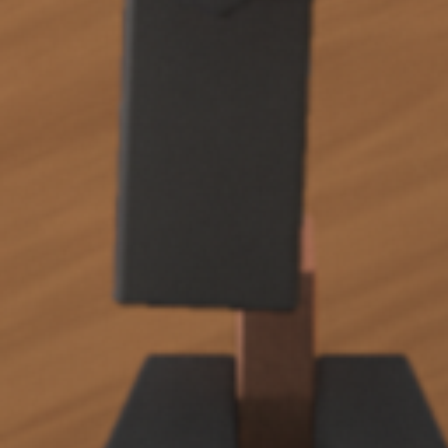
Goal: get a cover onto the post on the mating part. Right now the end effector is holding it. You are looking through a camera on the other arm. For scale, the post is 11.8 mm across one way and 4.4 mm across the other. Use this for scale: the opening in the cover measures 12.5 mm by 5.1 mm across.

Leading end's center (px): [211, 267]
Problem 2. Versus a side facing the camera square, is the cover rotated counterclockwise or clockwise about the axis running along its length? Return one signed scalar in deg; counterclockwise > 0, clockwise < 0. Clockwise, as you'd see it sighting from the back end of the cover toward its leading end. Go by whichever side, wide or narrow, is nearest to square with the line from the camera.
-1
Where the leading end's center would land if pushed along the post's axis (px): [211, 290]
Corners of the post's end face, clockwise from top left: [241, 215], [311, 215], [316, 270], [236, 270]
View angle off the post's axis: 74°
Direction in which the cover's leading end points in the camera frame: [-0.04, 1.00, 0.08]
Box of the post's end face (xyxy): [236, 215, 316, 270]
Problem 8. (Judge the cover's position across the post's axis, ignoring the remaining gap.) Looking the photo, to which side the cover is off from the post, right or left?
Left
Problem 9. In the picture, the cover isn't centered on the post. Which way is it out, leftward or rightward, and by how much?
Leftward, 3.7 mm
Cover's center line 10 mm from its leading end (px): [219, 82]
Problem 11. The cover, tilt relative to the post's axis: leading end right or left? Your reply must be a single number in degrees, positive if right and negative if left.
-3
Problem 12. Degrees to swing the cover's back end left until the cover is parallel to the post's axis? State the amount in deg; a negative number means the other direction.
+3
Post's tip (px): [276, 241]
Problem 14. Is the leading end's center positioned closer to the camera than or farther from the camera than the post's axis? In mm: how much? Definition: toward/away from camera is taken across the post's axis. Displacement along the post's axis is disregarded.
Closer, 9.5 mm
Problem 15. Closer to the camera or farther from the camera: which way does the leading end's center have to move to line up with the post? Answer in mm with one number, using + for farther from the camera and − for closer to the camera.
+9.5
